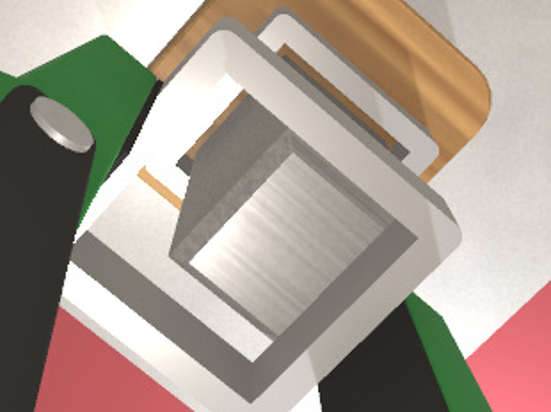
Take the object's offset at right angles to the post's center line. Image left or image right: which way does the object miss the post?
Image left
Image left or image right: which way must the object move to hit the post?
Image right
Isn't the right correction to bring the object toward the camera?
No
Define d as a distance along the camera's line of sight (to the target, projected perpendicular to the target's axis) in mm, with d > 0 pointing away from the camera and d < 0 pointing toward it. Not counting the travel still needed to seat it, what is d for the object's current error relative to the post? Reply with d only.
-5.8
